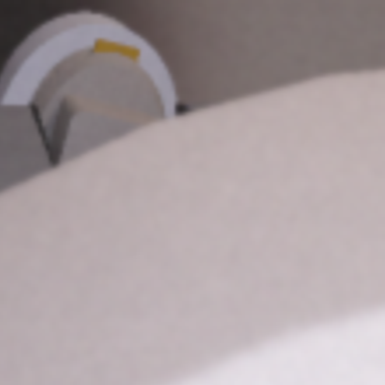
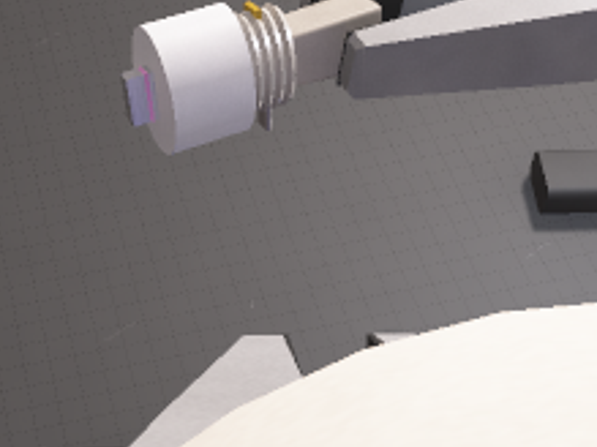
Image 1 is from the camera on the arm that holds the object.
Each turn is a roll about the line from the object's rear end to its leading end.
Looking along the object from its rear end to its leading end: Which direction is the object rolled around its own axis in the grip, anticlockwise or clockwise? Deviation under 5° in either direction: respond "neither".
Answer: clockwise
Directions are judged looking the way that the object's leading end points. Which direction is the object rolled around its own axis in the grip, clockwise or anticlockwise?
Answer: clockwise
